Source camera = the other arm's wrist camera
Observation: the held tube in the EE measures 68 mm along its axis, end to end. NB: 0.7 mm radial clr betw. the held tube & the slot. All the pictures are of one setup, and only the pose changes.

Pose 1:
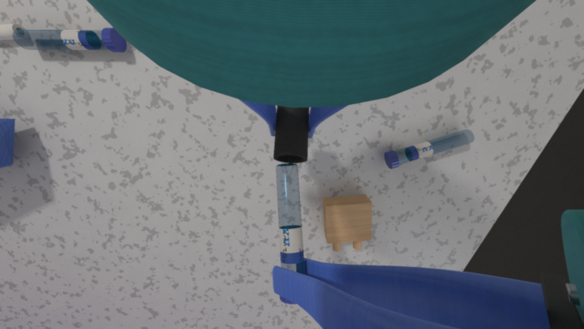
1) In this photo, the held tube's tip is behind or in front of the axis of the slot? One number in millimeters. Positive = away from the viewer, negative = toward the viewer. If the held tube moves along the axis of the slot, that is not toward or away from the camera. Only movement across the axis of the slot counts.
2.8
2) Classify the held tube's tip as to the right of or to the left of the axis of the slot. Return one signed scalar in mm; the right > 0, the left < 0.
-1.9
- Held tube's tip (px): (286, 164)
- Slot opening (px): (290, 159)
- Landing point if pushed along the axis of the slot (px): (286, 160)
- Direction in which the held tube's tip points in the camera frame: [-0.06, -0.99, 0.13]

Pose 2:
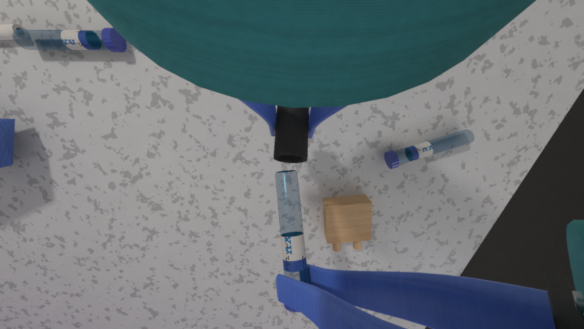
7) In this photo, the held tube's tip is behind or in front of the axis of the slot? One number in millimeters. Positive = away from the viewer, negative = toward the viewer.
2.2
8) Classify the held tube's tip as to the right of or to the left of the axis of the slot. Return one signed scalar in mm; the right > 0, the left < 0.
-2.1
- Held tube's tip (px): (285, 171)
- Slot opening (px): (290, 159)
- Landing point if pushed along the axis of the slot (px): (286, 159)
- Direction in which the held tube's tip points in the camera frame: [-0.10, -0.99, 0.12]

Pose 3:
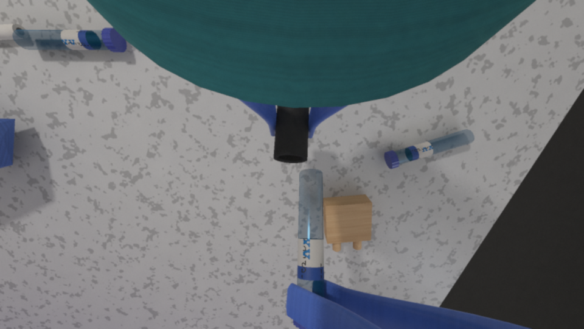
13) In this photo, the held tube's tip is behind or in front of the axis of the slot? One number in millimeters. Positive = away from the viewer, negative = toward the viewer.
-1.3
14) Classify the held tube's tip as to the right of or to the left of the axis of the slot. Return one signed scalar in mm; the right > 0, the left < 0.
11.4
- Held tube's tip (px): (311, 171)
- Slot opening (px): (290, 159)
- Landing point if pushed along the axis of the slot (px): (311, 159)
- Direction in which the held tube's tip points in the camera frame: [0.03, -0.95, 0.30]

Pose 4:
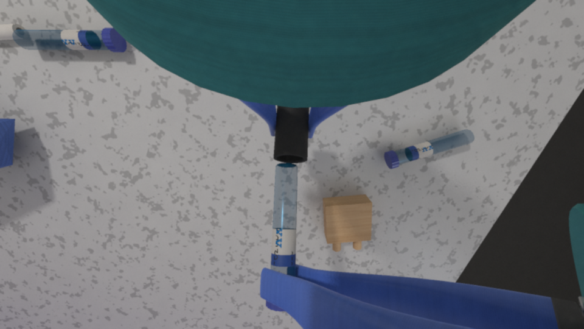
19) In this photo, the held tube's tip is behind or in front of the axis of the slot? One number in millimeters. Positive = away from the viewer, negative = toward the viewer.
2.3
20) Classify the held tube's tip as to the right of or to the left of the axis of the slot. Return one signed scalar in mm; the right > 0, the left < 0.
-1.9
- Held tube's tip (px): (286, 165)
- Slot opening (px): (290, 159)
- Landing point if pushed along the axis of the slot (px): (287, 159)
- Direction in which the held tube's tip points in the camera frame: [0.03, -0.97, 0.24]

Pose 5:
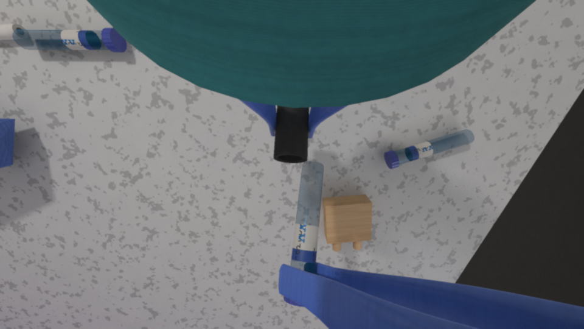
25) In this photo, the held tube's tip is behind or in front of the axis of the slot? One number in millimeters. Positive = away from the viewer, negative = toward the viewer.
5.6
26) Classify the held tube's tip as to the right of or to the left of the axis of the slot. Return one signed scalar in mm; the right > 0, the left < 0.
12.8
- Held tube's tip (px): (313, 164)
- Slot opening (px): (290, 159)
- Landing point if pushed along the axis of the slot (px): (313, 162)
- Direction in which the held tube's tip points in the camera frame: [0.13, -0.95, 0.30]
